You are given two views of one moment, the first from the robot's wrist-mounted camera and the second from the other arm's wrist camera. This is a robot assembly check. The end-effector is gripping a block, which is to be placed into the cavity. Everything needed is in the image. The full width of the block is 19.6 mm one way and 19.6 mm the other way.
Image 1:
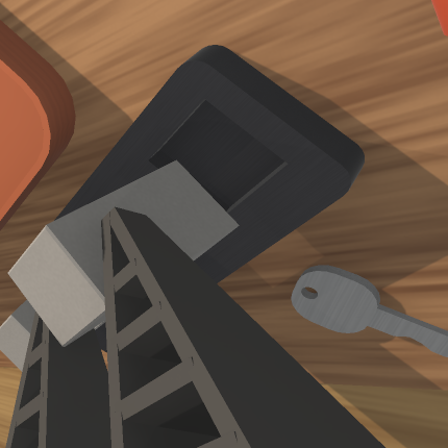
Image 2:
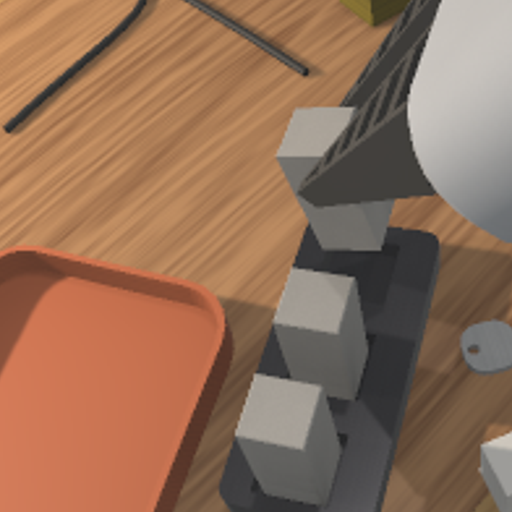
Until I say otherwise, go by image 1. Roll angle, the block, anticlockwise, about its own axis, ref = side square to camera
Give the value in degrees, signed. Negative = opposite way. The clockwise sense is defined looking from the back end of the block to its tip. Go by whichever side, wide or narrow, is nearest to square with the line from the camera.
+9

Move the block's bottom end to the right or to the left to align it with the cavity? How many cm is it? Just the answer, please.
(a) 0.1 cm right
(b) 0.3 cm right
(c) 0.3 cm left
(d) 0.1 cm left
c

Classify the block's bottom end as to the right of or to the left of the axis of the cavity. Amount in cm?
Right, 0.3 cm

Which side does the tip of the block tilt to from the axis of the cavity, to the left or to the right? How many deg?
Right, 11°

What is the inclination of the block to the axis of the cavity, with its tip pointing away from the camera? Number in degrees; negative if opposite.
+1

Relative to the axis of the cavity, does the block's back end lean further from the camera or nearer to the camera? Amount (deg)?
Nearer, 1°

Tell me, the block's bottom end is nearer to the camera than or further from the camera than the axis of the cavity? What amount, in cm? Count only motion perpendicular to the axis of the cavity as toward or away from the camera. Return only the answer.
0.0 cm

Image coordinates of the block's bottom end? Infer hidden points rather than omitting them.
(181, 215)

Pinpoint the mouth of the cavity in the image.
(212, 162)

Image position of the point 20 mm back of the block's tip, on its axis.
(129, 245)

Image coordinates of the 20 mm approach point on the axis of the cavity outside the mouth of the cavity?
(179, 197)

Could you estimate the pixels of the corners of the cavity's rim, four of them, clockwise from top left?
(204, 98), (288, 163), (219, 220), (148, 160)

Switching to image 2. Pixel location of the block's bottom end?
(359, 226)

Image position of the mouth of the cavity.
(357, 269)

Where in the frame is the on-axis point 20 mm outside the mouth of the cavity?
(351, 234)

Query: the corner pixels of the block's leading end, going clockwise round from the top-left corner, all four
(339, 203), (393, 204), (379, 250), (324, 249)

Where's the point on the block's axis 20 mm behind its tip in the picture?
(340, 185)

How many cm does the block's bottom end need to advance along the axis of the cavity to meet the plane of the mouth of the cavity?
2.5 cm

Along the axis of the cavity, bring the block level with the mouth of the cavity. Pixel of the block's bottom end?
(366, 270)

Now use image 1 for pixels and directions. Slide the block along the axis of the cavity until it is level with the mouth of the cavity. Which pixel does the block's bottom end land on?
(222, 169)

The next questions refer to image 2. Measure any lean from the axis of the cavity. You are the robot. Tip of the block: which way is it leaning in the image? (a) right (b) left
a

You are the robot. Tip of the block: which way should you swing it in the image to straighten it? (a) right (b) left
b
